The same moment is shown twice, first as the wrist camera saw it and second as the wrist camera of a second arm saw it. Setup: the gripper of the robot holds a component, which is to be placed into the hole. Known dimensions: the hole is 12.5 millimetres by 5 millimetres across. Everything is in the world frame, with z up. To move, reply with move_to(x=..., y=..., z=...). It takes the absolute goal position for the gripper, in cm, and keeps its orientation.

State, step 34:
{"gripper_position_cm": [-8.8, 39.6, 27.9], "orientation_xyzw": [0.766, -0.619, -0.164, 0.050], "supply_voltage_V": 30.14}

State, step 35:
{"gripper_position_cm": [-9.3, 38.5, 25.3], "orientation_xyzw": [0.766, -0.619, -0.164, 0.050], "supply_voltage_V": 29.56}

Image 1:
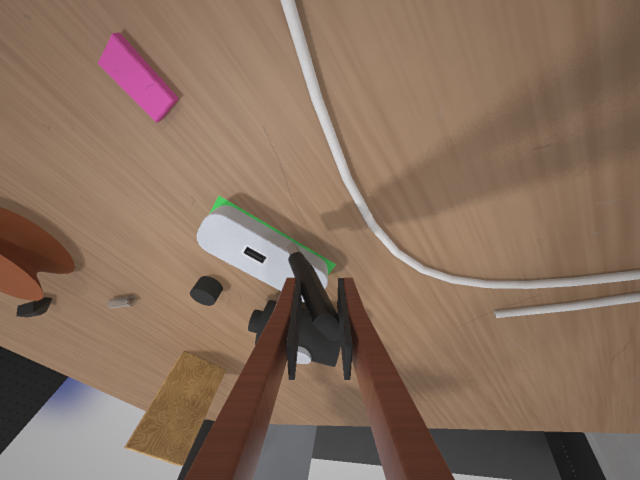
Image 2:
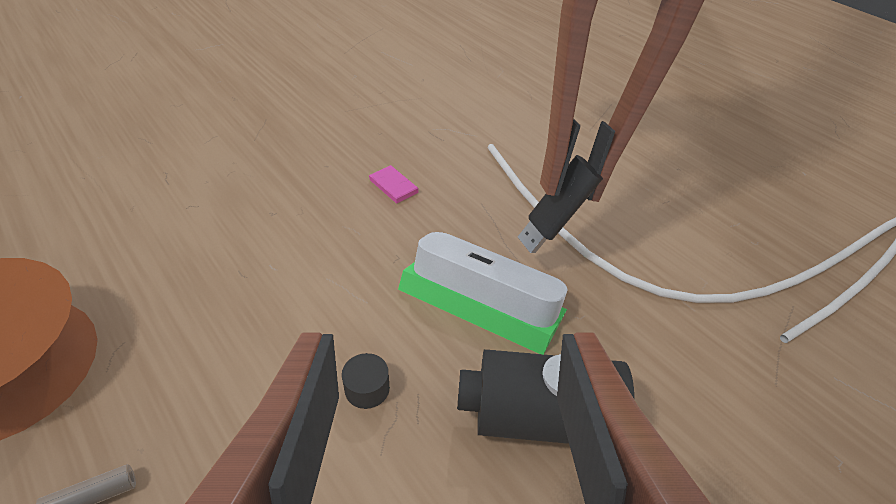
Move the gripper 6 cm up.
move_to(x=-9.3, y=38.5, z=31.3)
